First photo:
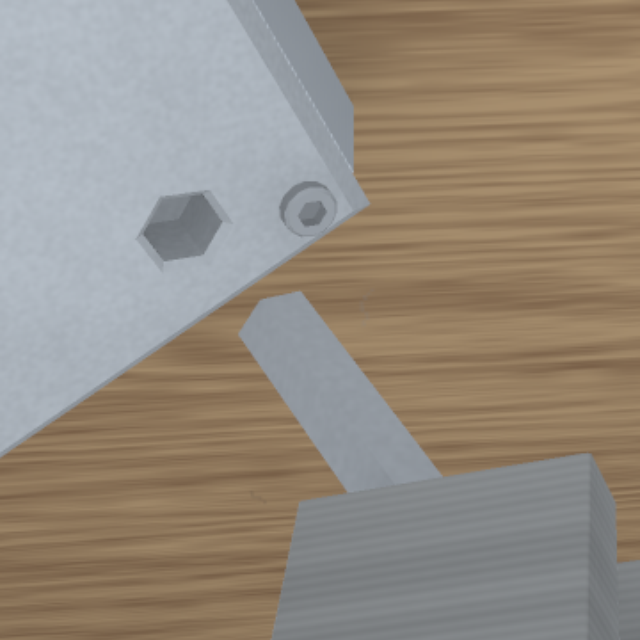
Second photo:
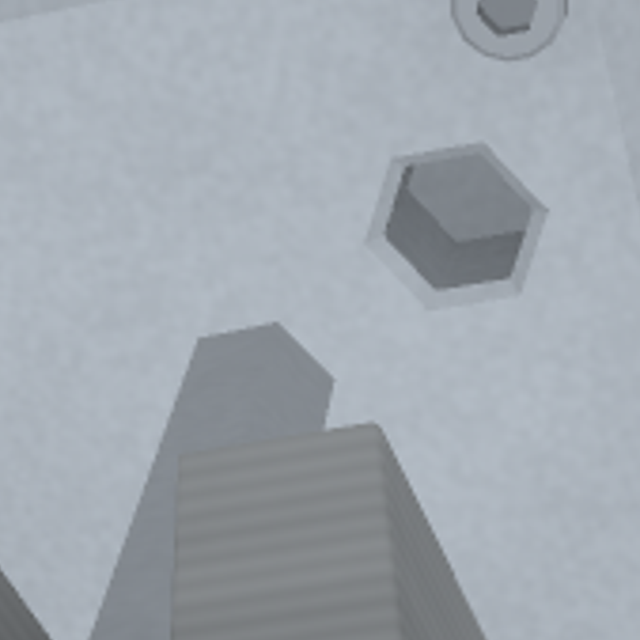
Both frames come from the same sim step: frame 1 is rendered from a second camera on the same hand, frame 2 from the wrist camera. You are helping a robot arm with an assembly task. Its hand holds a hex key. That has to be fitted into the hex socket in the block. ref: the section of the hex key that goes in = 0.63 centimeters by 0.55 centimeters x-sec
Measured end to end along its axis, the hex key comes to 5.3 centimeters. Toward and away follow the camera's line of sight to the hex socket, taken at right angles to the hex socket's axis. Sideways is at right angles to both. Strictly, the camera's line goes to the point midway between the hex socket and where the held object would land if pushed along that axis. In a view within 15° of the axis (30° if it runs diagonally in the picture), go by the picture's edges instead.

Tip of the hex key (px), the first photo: [276, 321]
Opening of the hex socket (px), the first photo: [185, 231]
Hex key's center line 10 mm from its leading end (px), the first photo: [336, 405]
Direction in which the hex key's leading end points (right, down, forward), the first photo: [-0.55, -0.59, 0.60]
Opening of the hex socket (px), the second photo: [455, 227]
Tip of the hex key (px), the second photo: [256, 392]
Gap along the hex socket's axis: 22.5 mm
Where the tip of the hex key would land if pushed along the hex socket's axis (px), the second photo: [357, 207]
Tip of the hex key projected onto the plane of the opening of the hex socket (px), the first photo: [178, 186]
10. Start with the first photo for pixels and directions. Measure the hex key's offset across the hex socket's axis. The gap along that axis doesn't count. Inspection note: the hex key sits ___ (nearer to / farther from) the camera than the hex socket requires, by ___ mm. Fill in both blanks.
Nearer to, 4.3 mm
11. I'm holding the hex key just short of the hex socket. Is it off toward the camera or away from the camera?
It's off toward the camera.
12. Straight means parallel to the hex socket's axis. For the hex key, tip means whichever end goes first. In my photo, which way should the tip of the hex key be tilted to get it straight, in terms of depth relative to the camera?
Away from the camera
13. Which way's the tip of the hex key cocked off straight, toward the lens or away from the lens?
Toward
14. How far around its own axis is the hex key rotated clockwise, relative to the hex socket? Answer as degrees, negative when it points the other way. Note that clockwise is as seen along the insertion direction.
0
